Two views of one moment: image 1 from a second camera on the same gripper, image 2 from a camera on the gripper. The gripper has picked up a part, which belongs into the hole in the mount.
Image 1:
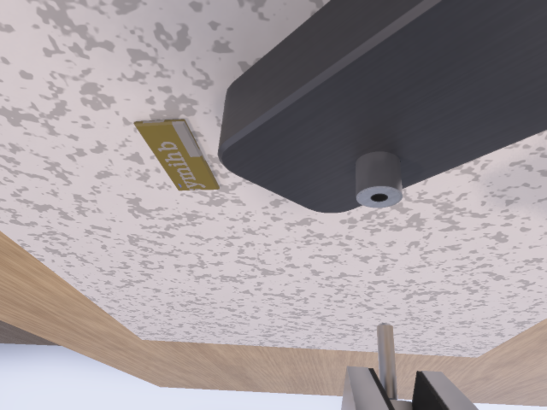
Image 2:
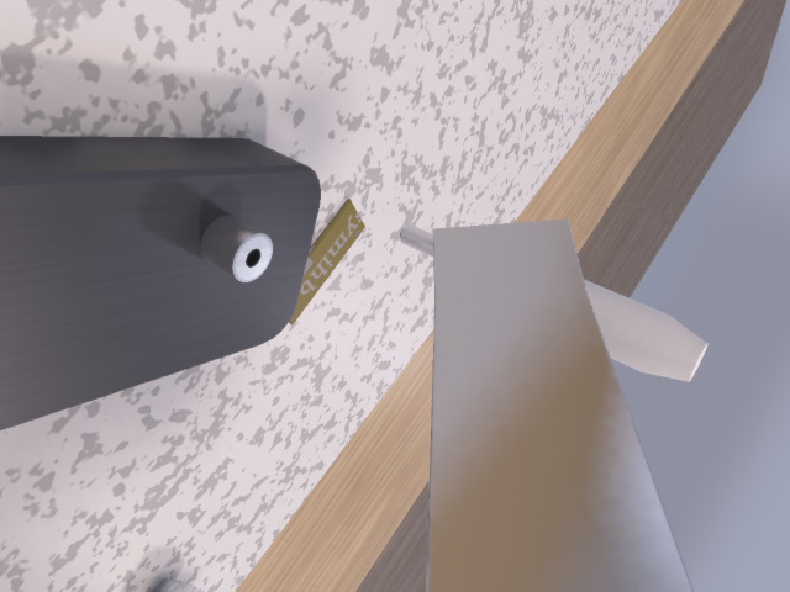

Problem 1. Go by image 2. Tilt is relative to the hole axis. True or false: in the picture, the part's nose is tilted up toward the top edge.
False
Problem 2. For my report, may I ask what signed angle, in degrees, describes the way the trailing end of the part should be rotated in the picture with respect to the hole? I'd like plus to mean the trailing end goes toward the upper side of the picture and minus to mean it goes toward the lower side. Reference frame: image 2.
-2°
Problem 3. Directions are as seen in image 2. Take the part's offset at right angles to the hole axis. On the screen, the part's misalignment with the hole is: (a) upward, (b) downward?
(a) upward
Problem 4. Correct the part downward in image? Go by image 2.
Yes
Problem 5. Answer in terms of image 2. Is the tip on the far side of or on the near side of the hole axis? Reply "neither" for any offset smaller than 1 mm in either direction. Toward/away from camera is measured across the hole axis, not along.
far side
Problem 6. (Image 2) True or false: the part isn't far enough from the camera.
False
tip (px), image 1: x=384, y=324
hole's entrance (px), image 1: x=379, y=197
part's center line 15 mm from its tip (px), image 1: x=388, y=387
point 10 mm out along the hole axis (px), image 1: x=381, y=235
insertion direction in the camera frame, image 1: [0.06, -0.88, 0.47]
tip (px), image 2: x=404, y=232
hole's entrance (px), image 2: x=253, y=258
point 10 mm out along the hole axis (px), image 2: x=288, y=278
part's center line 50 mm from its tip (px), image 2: x=653, y=343
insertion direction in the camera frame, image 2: [-0.79, -0.42, 0.45]
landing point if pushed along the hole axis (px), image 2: x=306, y=185
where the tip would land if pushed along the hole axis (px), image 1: x=380, y=230
